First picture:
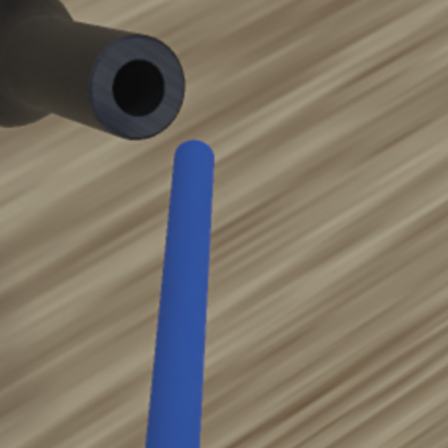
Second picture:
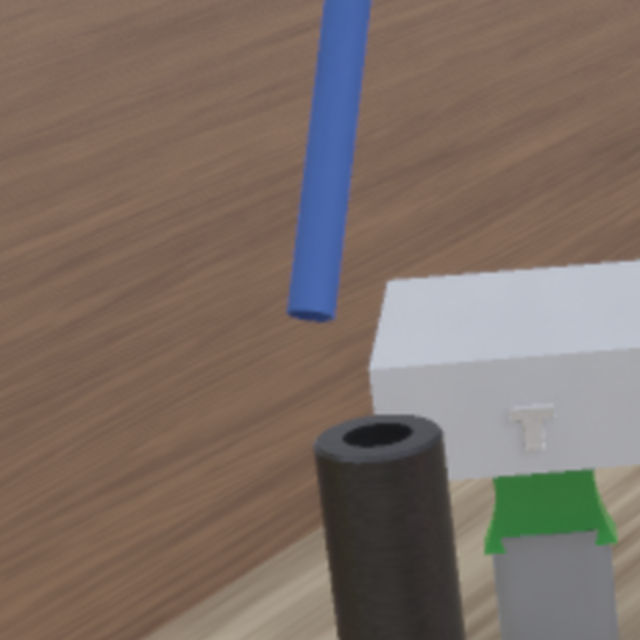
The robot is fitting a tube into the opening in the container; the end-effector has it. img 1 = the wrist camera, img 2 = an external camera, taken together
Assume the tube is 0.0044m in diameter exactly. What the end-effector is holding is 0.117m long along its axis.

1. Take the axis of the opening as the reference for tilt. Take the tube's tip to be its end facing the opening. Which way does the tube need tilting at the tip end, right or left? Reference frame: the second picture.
Right
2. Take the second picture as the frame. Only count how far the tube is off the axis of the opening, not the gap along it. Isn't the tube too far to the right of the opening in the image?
No
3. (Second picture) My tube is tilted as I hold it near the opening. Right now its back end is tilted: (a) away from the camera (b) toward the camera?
a
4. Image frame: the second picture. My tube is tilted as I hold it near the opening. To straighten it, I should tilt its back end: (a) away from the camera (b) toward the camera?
b
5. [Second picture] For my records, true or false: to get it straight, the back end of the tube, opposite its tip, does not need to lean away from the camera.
True
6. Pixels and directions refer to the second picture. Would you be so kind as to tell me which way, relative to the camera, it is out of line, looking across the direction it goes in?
Away from the camera
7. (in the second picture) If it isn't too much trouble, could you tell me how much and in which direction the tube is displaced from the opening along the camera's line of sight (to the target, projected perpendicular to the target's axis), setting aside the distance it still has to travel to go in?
4.7 mm away from the camera
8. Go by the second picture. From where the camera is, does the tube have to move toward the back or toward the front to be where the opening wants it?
front
